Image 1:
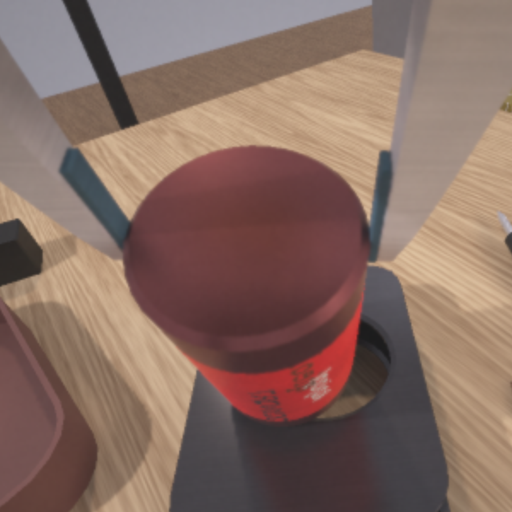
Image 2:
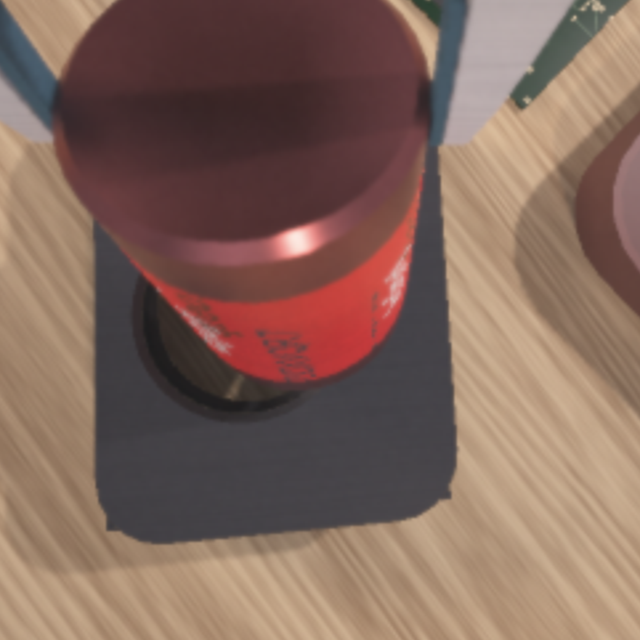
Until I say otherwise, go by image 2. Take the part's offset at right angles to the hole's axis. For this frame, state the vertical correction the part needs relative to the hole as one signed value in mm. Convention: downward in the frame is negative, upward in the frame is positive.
-6 mm

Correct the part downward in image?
Yes

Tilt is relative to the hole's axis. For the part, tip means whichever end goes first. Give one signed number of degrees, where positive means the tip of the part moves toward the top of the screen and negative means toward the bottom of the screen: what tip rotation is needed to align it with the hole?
19

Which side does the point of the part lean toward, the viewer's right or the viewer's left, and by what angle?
The viewer's right, 5°

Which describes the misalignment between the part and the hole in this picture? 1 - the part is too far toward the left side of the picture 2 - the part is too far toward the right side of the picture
2

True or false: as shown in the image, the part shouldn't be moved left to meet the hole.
False

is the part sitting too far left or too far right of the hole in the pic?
too far right
